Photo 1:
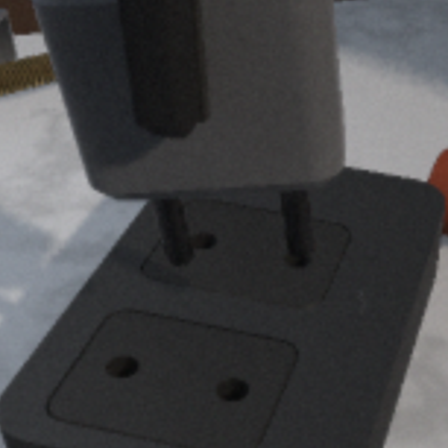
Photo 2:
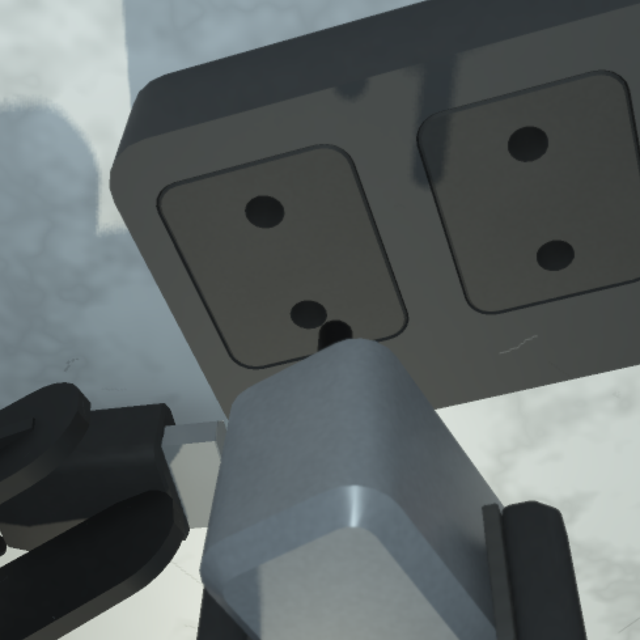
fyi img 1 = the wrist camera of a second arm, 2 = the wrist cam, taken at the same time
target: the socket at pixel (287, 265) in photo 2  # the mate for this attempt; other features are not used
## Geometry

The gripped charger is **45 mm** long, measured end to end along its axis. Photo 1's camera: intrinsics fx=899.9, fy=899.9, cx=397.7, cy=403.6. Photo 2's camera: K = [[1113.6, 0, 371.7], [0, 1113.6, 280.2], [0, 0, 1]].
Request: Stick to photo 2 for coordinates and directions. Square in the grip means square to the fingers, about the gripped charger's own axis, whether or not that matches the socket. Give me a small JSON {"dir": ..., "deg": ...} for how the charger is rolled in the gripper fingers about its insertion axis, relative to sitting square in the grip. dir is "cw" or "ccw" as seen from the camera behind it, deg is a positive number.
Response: {"dir": "ccw", "deg": 14.8}
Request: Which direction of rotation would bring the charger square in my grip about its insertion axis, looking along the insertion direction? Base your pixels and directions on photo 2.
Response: Clockwise
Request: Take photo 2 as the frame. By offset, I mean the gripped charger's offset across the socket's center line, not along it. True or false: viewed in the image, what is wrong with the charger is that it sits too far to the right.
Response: True
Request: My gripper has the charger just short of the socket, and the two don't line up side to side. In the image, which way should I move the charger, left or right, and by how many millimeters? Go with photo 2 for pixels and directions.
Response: Left, 12.5 mm
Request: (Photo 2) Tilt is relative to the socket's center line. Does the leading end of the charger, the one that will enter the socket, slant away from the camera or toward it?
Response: away
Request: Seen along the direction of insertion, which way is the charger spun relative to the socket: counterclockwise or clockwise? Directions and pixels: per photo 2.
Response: It's spun counterclockwise.
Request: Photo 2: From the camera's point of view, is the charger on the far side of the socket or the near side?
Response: The far side
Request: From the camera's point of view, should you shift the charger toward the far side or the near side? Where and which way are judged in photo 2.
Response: The near side
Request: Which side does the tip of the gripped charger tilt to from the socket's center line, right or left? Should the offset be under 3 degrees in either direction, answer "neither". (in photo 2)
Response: neither
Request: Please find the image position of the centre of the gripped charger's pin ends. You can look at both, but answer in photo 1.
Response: (241, 256)
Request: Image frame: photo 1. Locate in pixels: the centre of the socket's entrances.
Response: (177, 378)
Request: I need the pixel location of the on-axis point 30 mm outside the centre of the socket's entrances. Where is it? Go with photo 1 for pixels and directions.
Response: (155, 225)
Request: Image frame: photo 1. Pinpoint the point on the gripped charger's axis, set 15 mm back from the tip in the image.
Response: (224, 169)
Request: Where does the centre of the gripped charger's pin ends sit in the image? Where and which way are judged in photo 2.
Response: (374, 384)
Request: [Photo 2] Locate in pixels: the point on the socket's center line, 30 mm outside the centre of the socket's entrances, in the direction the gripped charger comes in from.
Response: (274, 411)
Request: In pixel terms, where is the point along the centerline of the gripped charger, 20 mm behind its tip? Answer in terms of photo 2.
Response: (373, 484)
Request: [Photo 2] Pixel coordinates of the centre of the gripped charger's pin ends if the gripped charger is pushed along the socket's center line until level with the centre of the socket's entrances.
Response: (373, 293)
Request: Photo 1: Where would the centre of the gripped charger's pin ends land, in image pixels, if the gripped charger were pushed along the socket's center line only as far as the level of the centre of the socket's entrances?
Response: (247, 348)
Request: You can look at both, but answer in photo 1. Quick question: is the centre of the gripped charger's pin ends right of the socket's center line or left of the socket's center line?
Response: Right
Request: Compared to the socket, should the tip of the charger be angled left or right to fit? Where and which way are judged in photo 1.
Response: Left.
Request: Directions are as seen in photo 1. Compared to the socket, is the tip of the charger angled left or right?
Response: Right.
